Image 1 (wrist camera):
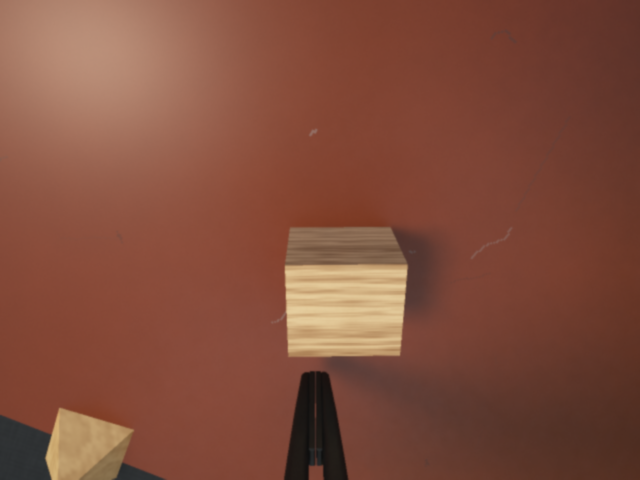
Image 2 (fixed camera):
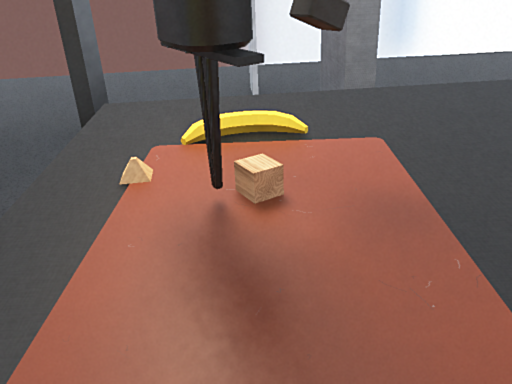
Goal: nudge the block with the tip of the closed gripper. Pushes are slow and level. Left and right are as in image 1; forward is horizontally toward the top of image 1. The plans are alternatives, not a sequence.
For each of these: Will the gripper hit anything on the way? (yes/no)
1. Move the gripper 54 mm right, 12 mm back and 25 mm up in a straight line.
no
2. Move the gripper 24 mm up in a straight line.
no
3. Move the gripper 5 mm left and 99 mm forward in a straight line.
yes
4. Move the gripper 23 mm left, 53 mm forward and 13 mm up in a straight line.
yes
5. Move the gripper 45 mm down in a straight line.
yes
